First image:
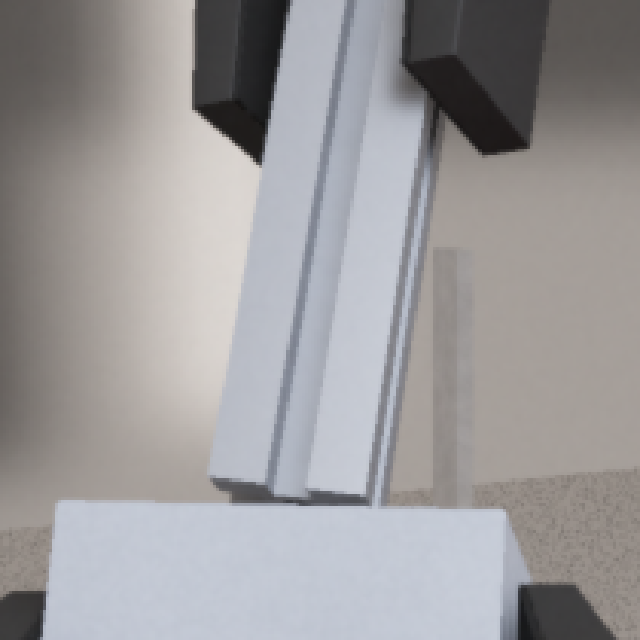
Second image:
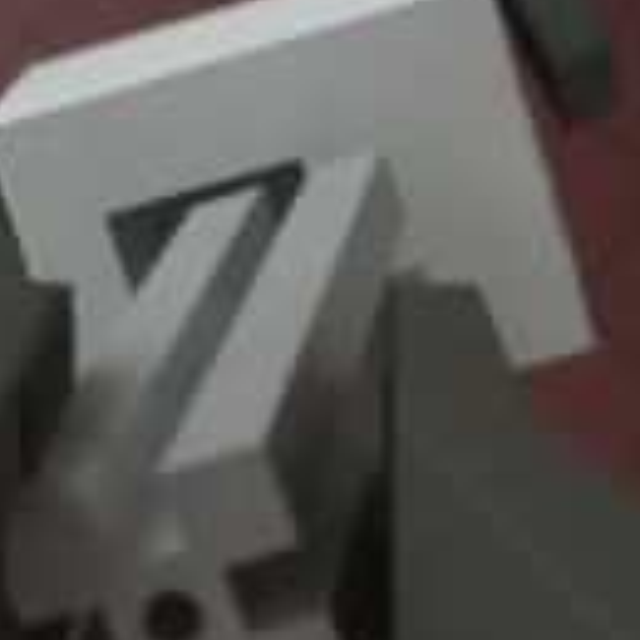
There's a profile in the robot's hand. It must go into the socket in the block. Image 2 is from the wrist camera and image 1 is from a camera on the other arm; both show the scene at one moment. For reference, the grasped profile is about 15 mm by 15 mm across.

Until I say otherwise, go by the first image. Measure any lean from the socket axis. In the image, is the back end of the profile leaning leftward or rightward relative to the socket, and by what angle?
Rightward, 5°
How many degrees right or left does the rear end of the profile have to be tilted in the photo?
5° left.
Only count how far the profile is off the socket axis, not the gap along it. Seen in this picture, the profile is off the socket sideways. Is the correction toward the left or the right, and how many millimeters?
Toward the right, 7.0 mm
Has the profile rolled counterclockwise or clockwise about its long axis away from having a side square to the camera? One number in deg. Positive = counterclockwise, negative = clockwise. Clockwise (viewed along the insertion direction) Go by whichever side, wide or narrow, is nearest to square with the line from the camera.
-12
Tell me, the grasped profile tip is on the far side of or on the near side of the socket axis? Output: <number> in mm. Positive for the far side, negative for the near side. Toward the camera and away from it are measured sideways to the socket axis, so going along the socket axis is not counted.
+1.6
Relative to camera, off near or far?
Far
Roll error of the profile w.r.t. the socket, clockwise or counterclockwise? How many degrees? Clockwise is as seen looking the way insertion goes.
Counterclockwise, 3°
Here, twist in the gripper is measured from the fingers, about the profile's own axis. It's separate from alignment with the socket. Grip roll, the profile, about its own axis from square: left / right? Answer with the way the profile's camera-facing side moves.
Right
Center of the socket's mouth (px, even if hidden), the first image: (368, 547)
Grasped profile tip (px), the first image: (299, 504)
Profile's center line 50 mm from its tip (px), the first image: (374, 40)
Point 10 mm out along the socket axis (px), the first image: (375, 447)
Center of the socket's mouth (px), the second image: (232, 282)
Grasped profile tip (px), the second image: (321, 270)
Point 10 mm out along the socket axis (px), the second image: (223, 317)
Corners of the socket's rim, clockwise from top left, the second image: (104, 214), (301, 157), (360, 349), (166, 404)
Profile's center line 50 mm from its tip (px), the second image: (215, 521)
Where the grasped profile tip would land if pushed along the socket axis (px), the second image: (323, 256)
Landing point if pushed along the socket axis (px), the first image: (295, 545)
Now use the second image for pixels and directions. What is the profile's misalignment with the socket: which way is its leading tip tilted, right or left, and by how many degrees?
Right, 5 degrees
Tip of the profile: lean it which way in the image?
Left
